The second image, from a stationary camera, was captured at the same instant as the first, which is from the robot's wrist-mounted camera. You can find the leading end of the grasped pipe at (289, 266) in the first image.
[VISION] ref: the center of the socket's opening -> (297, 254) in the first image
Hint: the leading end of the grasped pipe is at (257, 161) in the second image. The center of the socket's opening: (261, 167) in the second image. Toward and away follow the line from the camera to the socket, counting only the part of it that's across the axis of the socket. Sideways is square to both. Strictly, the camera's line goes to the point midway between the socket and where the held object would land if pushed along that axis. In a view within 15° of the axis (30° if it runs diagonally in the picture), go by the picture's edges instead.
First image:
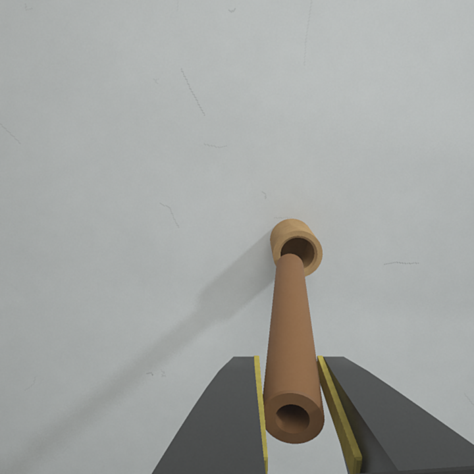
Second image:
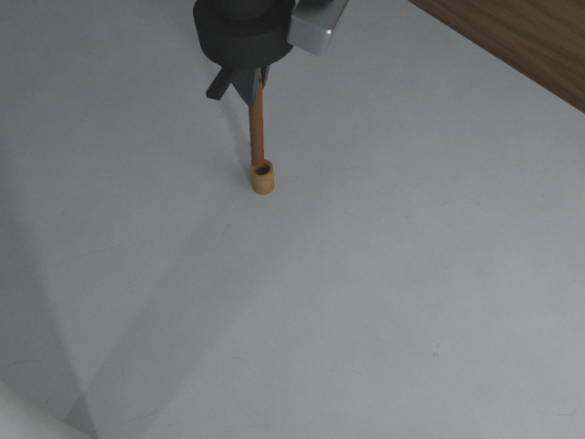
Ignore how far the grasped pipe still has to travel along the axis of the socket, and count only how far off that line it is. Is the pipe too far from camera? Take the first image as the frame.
Yes

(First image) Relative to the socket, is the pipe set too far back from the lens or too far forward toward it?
Too far back from the lens, 3 mm.

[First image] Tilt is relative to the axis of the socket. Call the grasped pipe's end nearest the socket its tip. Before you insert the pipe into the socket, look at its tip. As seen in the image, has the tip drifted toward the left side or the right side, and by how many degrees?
The right side, 5 degrees

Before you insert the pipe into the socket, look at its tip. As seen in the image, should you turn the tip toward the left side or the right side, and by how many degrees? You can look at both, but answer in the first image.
The left side, 5 degrees

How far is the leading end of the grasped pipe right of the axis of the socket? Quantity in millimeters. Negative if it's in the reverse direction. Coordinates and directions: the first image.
-5

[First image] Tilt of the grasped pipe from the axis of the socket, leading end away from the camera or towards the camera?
away
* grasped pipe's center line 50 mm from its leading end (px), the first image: (290, 314)
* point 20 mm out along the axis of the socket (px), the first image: (303, 268)
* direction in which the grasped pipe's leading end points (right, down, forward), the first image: [0.13, -0.23, 0.96]
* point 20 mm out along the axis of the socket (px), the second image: (259, 154)
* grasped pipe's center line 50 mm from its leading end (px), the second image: (256, 122)
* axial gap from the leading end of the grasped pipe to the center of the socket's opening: 3 mm
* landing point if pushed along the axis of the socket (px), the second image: (258, 163)
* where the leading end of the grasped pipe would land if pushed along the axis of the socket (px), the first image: (289, 264)
